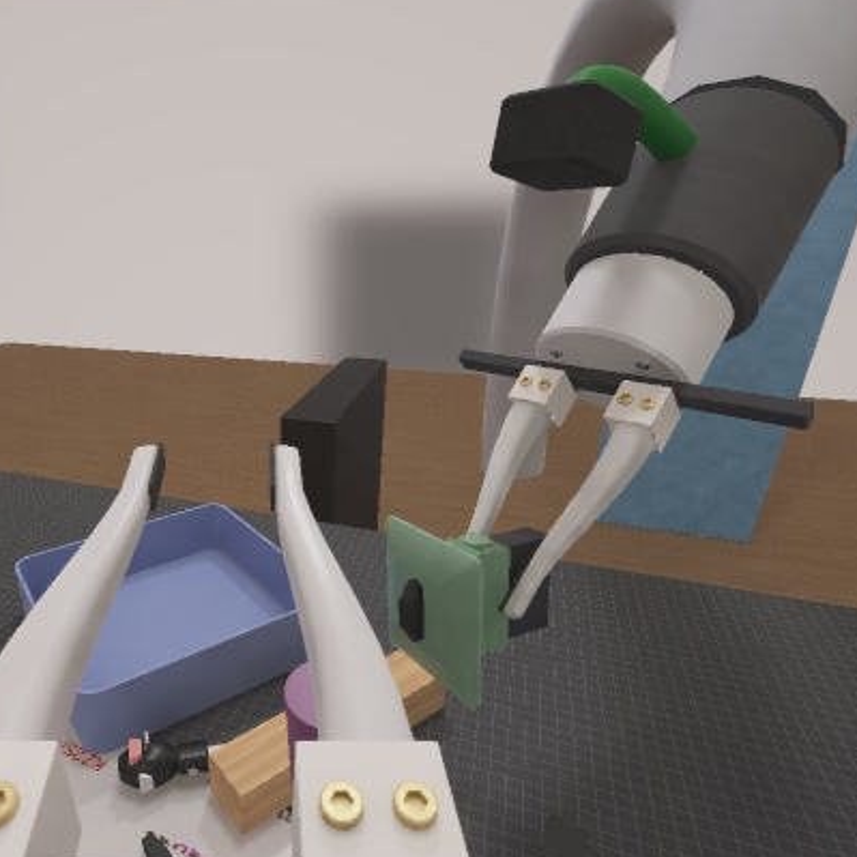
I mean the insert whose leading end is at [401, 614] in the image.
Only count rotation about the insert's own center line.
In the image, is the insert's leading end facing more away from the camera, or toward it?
toward
